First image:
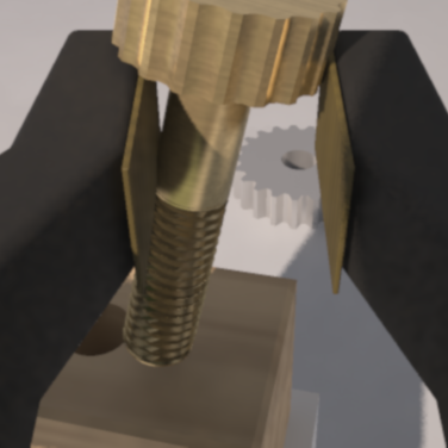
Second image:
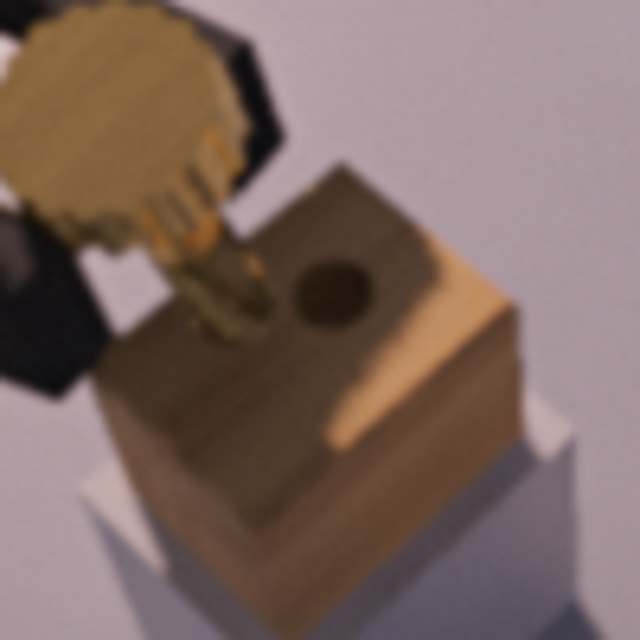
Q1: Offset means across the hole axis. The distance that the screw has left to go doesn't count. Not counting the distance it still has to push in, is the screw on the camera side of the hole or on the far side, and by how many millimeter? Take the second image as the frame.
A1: On the camera side, 1.9 mm.
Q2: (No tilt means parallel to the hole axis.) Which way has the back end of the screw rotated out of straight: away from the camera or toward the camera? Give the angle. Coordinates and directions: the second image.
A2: Toward the camera, 9°
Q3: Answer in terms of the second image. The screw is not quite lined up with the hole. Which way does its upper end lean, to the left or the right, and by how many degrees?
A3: To the left, 8°
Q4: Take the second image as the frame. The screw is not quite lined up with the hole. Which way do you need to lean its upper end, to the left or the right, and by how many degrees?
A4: To the right, 8°
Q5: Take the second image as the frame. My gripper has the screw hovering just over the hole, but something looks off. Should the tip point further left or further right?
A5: Further left.
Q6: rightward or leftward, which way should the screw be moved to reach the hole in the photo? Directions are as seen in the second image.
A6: rightward
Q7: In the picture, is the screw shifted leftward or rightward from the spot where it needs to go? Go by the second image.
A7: It's shifted leftward.
